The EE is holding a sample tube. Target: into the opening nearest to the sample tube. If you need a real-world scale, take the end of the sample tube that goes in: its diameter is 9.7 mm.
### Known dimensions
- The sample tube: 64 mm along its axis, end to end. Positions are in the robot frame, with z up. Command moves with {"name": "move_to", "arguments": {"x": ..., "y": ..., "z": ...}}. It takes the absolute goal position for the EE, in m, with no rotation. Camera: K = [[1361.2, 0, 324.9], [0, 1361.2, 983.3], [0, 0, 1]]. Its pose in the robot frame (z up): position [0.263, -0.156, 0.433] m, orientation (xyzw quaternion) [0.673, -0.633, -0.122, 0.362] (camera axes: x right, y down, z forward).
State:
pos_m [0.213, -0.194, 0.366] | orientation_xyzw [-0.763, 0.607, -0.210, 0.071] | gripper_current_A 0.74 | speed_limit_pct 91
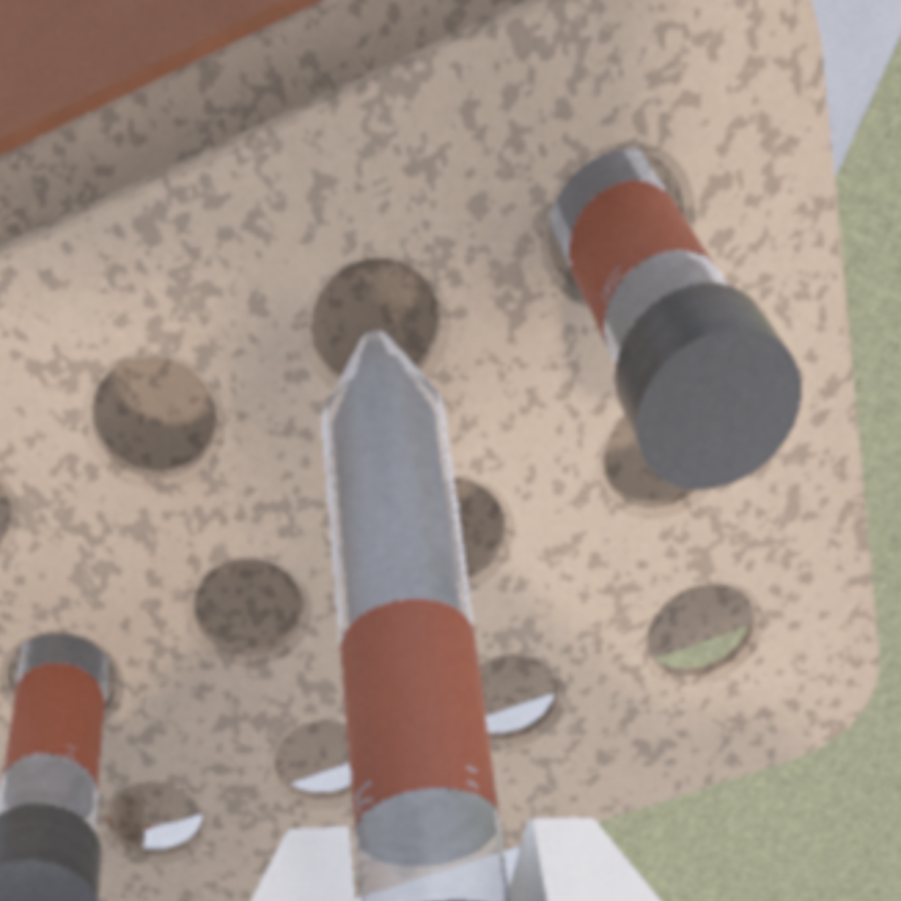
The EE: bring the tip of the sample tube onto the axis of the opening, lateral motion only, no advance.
{"name": "move_to", "arguments": {"x": 0.208, "y": -0.196, "z": 0.366}}
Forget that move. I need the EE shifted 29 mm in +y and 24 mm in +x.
{"name": "move_to", "arguments": {"x": 0.237, "y": -0.165, "z": 0.366}}
